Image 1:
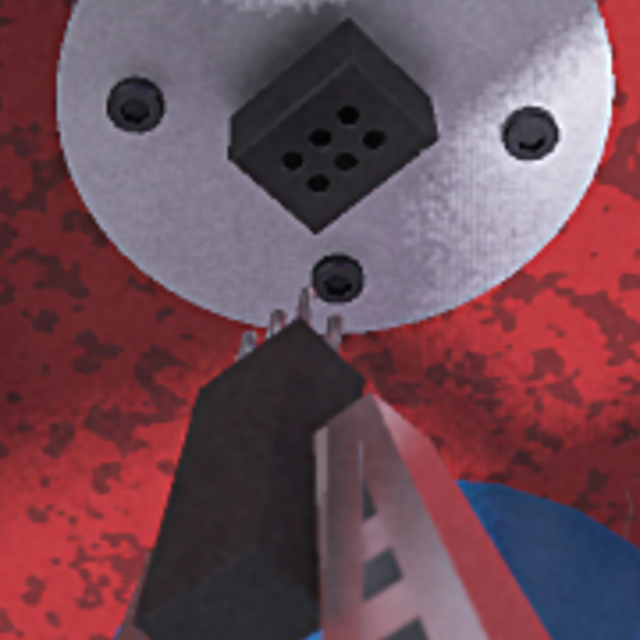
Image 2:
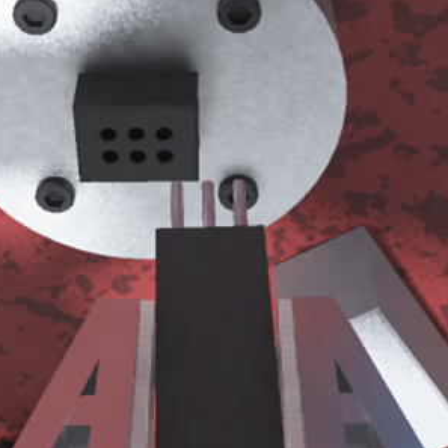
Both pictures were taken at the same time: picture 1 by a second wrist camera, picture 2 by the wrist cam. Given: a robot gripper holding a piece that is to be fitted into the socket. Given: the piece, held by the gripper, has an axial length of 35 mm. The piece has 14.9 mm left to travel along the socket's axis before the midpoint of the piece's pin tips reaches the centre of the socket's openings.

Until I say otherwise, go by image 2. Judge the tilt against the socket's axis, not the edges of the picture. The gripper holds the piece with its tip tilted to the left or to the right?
The tip is tilted to the left.

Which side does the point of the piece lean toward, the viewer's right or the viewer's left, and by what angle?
The viewer's left, 2°
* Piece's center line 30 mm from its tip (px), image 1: (244, 567)
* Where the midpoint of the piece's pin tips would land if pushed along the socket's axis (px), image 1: (290, 231)
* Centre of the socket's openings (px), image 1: (333, 151)
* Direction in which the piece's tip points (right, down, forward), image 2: [-0.03, -0.66, 0.75]
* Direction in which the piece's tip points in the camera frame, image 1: [0.12, -0.47, 0.87]
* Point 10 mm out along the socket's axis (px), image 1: (337, 211)
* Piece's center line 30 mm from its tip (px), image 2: (218, 429)
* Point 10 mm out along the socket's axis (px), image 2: (132, 195)
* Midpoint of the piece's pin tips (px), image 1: (292, 328)
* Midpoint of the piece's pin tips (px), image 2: (207, 195)

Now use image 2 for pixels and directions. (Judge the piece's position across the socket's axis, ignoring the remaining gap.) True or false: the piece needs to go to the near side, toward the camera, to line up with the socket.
False

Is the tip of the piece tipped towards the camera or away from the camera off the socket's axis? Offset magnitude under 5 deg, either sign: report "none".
Towards

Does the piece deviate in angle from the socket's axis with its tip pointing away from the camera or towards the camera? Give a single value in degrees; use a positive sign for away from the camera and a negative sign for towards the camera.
-8
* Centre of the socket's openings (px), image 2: (136, 146)
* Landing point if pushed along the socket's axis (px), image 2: (207, 121)
